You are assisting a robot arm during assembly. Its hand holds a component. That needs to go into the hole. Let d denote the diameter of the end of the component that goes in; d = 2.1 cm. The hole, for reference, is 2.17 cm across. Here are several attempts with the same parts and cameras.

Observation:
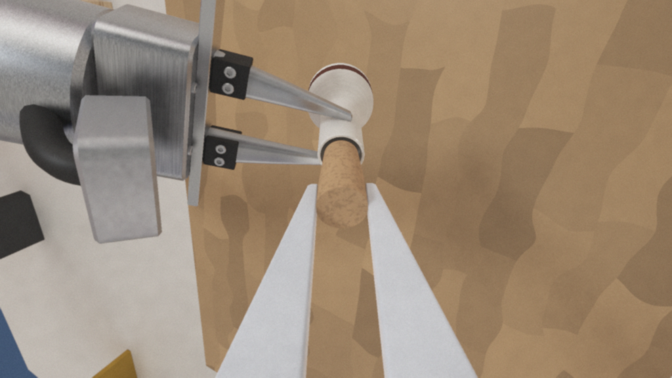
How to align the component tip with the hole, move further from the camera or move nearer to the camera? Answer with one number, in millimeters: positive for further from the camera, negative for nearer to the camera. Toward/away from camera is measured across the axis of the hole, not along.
0.0
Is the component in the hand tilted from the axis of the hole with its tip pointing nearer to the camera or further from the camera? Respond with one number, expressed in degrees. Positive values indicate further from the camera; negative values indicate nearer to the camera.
0.0
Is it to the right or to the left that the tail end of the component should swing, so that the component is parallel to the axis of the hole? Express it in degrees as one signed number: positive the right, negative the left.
0.0
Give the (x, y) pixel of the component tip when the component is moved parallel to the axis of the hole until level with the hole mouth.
x=341, y=155

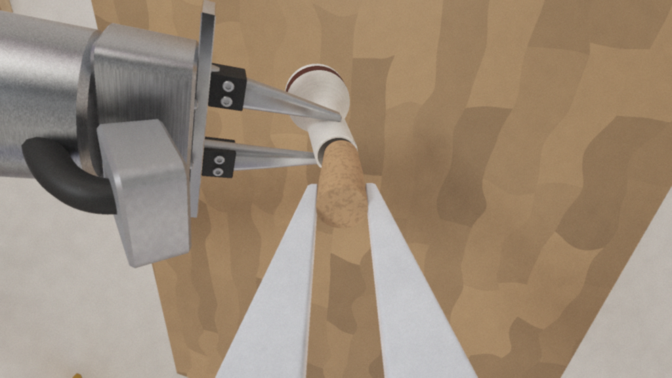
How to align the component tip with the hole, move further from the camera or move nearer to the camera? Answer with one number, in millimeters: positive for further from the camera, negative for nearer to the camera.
7.4
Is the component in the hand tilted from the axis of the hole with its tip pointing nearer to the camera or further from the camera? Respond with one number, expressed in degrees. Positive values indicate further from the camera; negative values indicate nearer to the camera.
5.5
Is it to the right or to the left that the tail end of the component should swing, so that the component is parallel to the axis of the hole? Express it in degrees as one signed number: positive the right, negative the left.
9.6
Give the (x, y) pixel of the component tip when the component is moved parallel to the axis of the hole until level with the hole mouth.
x=336, y=142
